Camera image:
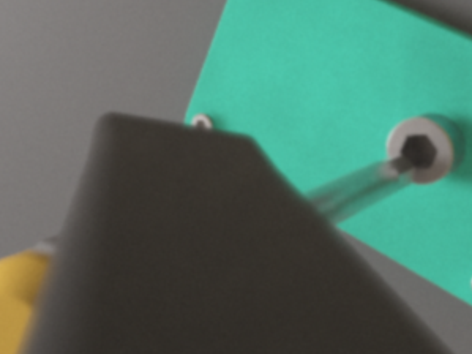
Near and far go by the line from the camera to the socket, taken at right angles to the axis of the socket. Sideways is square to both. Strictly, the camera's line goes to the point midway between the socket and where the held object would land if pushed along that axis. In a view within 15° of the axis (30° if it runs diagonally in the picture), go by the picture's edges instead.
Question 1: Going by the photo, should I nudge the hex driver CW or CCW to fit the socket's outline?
Nudge it 10° CW.
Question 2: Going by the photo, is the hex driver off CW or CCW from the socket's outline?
It's off 10° CCW.
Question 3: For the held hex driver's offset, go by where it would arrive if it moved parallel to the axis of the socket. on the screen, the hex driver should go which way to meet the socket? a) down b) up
b
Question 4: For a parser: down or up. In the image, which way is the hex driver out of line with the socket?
down
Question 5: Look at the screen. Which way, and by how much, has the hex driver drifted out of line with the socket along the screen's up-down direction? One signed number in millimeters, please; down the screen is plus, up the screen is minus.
+1.7 mm
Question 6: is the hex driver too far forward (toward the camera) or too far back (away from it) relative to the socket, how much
too far back, 4.5 mm
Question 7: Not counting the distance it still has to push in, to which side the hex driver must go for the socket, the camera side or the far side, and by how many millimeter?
To the camera side, 4.5 mm.
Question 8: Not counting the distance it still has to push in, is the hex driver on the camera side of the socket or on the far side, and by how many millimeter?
On the far side, 4.5 mm.
